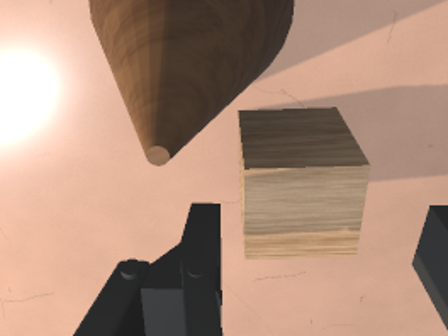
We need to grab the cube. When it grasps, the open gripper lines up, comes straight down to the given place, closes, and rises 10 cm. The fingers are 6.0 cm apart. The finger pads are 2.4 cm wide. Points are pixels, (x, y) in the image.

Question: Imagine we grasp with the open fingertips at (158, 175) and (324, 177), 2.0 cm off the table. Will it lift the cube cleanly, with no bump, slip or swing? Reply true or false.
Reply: false
